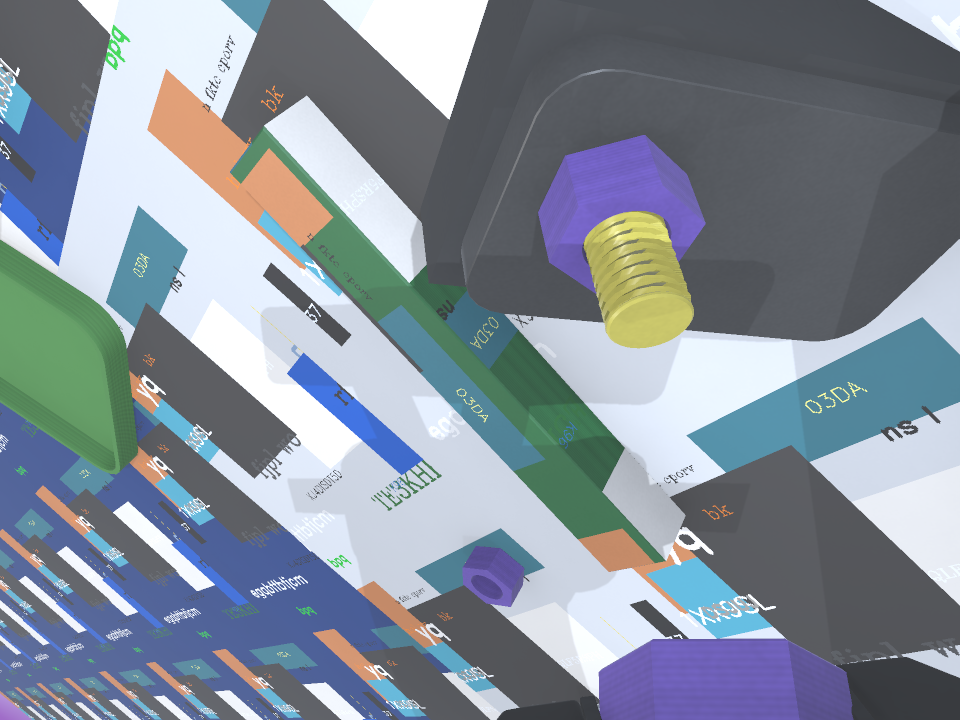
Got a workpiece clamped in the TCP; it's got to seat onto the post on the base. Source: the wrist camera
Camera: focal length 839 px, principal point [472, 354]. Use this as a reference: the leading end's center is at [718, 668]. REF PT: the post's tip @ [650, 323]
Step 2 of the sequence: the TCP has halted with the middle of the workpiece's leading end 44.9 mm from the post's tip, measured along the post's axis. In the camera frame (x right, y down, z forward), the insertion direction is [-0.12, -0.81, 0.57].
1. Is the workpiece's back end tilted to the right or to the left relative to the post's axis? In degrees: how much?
left, 10°
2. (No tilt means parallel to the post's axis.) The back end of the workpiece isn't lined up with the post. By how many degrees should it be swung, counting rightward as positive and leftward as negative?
+10°
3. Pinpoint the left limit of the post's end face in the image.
[607, 335]
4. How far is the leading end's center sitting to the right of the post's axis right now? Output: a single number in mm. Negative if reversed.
-3.3
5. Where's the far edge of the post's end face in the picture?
[656, 346]
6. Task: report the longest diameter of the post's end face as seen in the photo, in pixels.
90 px
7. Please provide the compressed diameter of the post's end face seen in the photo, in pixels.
50 px
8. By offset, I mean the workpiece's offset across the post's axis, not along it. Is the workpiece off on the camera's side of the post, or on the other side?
the camera's side
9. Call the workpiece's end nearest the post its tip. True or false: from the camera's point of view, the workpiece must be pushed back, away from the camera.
True
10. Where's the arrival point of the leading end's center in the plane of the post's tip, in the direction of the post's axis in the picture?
[615, 296]
